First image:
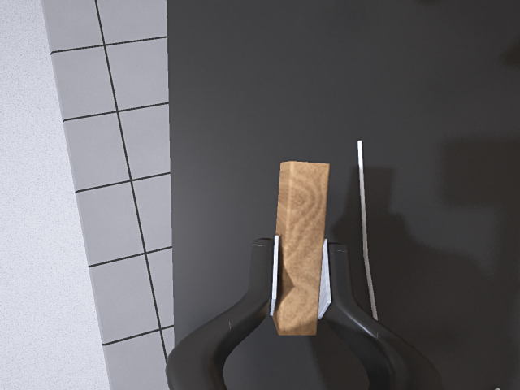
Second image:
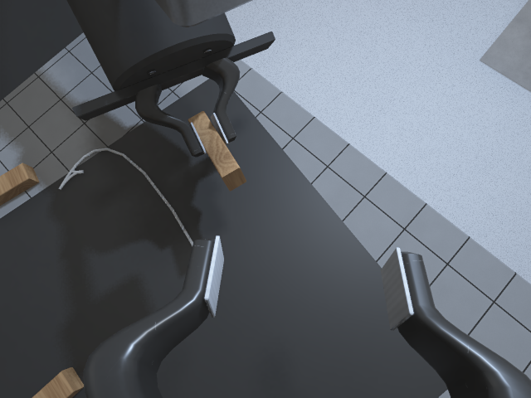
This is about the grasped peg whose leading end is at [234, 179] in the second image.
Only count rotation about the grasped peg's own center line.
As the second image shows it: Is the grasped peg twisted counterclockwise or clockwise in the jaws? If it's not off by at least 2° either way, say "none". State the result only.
counterclockwise
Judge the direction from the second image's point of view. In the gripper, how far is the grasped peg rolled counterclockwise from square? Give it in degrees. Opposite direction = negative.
8.7
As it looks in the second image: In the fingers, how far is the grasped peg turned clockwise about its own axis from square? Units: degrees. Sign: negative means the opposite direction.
-8.7
